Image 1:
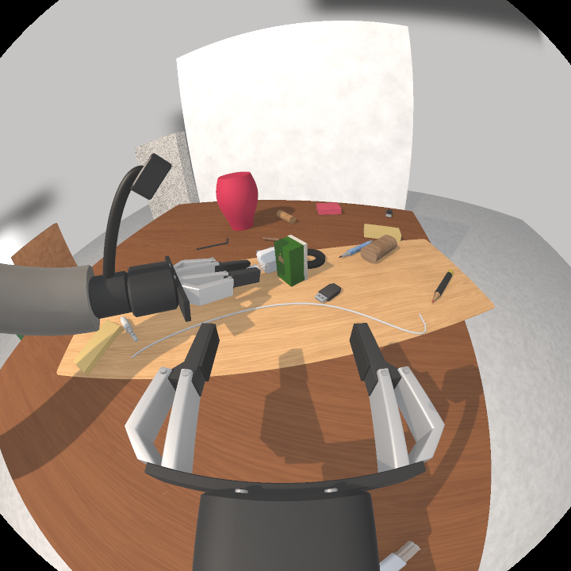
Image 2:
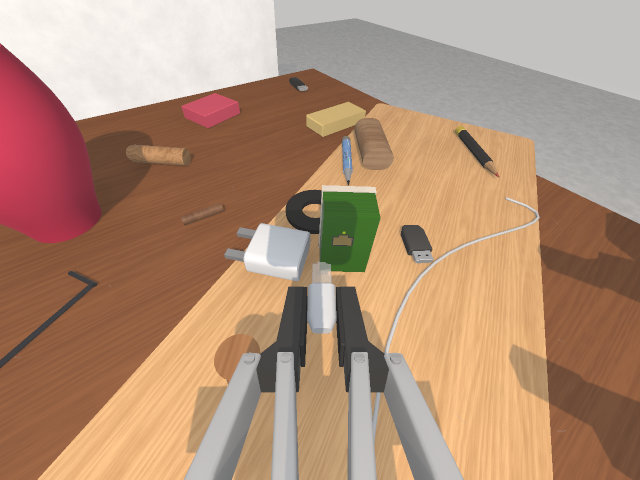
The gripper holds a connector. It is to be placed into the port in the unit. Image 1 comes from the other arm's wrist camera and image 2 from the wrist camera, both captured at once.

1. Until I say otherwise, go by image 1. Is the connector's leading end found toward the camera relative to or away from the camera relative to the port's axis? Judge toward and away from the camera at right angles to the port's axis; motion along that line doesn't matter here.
Away
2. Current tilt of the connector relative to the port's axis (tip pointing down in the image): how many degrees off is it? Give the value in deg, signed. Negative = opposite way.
-2
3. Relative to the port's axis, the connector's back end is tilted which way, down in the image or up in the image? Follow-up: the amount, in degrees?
Down, 2°
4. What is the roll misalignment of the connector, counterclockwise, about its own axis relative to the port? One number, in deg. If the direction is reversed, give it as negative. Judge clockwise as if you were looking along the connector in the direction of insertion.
2
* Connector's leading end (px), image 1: (267,264)
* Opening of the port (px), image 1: (280,259)
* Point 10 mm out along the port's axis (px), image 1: (274,262)
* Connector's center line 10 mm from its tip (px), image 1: (260,267)
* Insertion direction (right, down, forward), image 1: [0.82, -0.41, 0.41]
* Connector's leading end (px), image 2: (321,266)
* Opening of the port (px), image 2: (342,241)
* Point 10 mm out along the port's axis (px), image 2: (343,253)
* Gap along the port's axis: 14.7 mm
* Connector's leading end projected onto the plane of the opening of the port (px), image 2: (321,248)
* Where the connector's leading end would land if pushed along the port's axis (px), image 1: (275,260)
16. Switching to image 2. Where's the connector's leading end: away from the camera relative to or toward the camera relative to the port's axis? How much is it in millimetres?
Away, 6.4 mm
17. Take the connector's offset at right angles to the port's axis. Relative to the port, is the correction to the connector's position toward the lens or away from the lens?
Toward the lens
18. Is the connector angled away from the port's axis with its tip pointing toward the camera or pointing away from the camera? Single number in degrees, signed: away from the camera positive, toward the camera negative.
-2
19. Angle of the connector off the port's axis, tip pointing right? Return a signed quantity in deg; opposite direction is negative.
0
